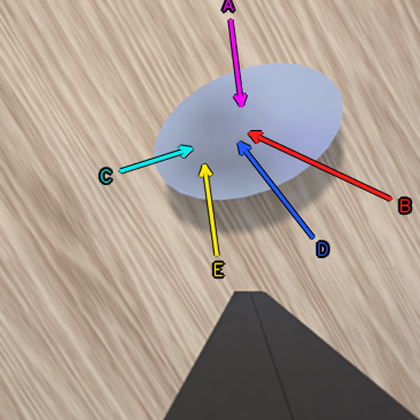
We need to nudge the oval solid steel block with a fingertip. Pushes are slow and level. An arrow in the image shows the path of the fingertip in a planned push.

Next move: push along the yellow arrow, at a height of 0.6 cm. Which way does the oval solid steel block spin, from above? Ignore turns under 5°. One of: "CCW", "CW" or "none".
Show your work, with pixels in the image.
The push goes from [216, 254] to [204, 165].
In the image, it goes mostly up.
The center of mass is at [245, 131].
The push's line passes left of the center of mass.
Pushing up, left of the center of mass, turns it clockwise.
Answer: CW
